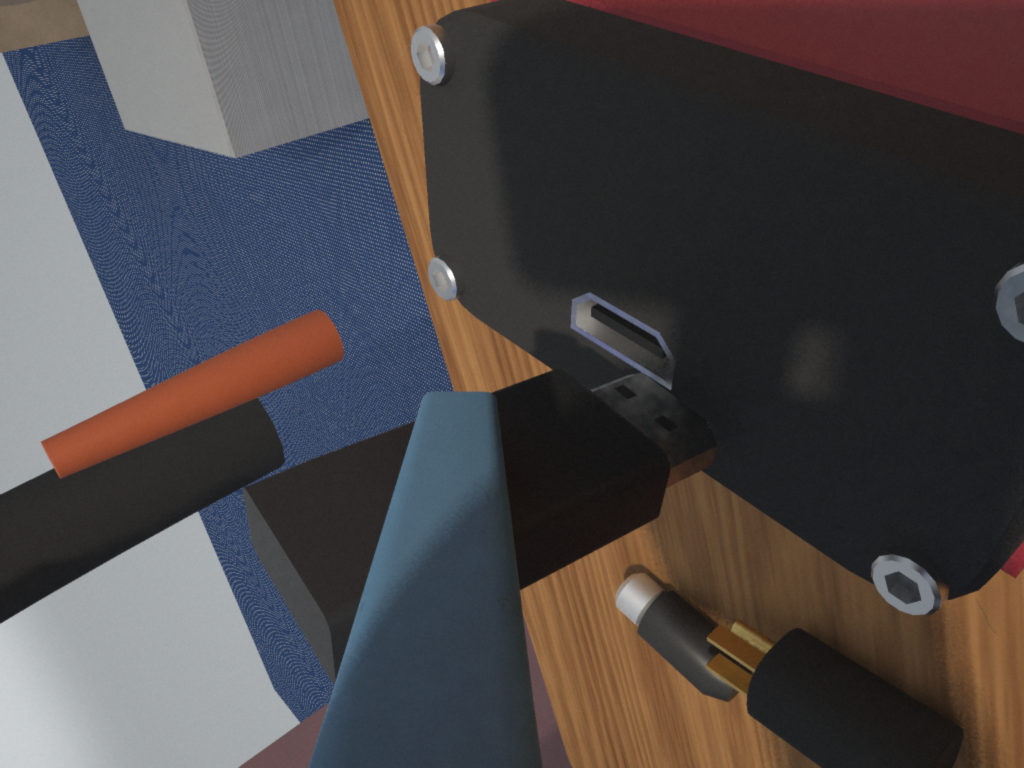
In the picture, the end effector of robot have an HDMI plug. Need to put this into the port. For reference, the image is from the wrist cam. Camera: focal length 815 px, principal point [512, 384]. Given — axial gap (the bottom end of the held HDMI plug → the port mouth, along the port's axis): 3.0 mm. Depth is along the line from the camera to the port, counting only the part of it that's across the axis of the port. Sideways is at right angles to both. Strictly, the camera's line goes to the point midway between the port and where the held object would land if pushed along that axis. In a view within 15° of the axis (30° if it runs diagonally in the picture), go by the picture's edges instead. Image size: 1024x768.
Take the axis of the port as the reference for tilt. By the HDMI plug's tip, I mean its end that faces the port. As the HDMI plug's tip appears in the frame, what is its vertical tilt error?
Tip tilted down
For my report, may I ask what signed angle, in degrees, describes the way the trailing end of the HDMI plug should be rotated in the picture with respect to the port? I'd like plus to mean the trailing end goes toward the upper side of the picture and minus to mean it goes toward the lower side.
-7.8°
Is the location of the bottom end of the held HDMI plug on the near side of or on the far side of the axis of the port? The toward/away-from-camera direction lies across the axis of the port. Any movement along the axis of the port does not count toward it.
near side
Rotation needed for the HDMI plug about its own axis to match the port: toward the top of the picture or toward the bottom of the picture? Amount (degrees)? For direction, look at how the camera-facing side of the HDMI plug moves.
0.0°
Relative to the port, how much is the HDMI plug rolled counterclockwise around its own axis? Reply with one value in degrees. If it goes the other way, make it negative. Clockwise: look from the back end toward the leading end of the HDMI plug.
0.0
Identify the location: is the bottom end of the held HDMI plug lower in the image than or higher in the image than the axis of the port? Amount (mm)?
10 mm lower
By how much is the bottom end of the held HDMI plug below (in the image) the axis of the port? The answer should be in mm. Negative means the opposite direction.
10
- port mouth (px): [621, 334]
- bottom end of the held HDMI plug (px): [670, 411]
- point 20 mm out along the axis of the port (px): [487, 410]
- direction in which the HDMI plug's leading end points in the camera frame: [0.81, -0.30, 0.50]
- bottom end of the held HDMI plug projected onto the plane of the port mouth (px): [688, 399]
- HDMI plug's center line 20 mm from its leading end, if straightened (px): [534, 502]
